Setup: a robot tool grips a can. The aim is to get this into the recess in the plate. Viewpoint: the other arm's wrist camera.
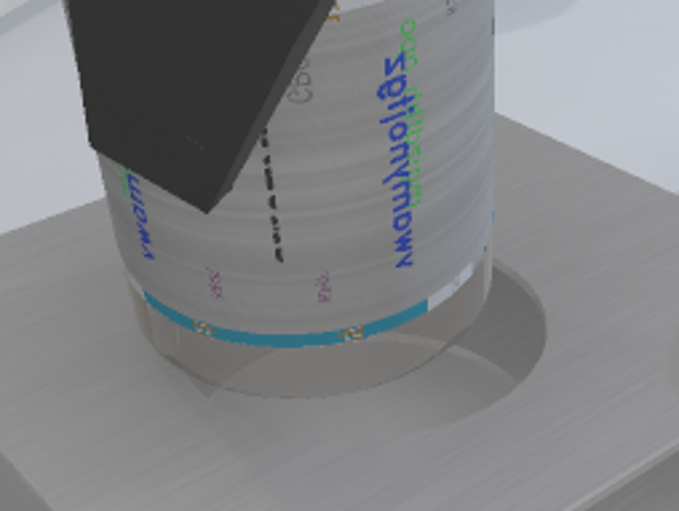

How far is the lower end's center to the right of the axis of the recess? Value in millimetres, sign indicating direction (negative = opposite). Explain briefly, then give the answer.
Lower end at (312, 279), recess at (361, 322)
Gap along the axis ≈ 5.4 mm
Pushed straight in, it lands at (314, 311)
Its miss has a component of 46.4 px to the left
Scale that way ≈ 7.15 px/mm
Offset = 46.4 / 7.15 = 6.5 mm
=> -6.5
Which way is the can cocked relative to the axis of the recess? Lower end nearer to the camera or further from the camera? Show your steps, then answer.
If it were straight, the can would be seen about 58° from end-on
It's seen about 49° from end-on
Its tail end leans 58 - 49 = 9° nearer to the camera, so its lower end points further from the camera
=> further
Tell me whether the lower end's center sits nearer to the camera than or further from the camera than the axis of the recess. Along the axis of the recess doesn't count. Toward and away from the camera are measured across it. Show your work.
Lower end at (312, 279), recess at (361, 322)
Gap along the axis ≈ 5.4 mm
Pushed straight in, it lands at (314, 311)
Its miss has a component of 13.3 px further from the camera
Scale that way ≈ 3.94 px/mm
Offset = 13.3 / 3.94 = 3.4 mm
=> further
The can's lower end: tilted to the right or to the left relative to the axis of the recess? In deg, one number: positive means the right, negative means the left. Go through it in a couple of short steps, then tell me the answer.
Lower end at (312, 279)
20 mm back along its center line: (300, 161)
If it were straight, that would be at (304, 149)
The difference has a component of 4.2 px to the left
At about 7.7 px/mm, that's 4.2 / 7.7 = 0.5 mm
Its tail end leans asin(0.5 / 20) = 1° that way, so its lower end points to the right
=> +1
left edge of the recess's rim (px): (176, 332)
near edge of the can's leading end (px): (317, 397)
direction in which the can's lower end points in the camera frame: [0.04, 0.76, 0.64]
